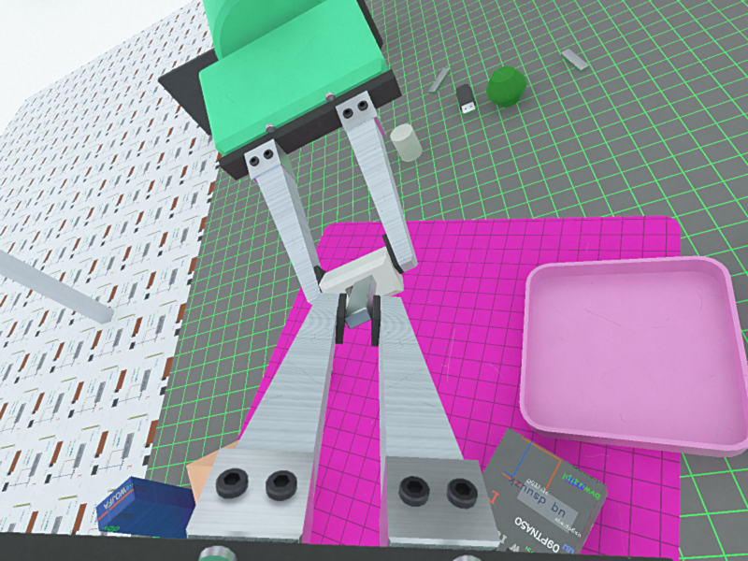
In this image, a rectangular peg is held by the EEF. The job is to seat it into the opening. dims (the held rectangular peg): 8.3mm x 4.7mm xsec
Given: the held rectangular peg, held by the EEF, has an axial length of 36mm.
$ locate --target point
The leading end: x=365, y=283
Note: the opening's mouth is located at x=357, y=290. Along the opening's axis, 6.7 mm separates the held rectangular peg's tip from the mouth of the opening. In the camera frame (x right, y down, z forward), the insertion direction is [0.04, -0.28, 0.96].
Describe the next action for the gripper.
Move the rectangular peg 2.4 mm left and 6.0 mm away from the camera. Then push it straight in.
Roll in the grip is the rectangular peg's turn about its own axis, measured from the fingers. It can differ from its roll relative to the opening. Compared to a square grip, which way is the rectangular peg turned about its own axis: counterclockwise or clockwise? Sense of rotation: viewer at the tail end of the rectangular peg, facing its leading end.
Counterclockwise
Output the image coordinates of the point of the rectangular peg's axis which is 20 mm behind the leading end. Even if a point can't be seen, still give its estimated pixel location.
x=361, y=301
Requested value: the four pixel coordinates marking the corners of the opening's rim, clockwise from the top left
x=344, y=289, x=364, y=280, x=370, y=292, x=350, y=301
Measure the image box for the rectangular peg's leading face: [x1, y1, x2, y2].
[354, 275, 376, 291]
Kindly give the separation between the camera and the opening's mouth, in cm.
18.6 cm
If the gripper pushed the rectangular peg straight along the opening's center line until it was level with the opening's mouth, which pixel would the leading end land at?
x=366, y=278
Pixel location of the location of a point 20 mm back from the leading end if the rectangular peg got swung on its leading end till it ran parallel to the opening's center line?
x=361, y=301
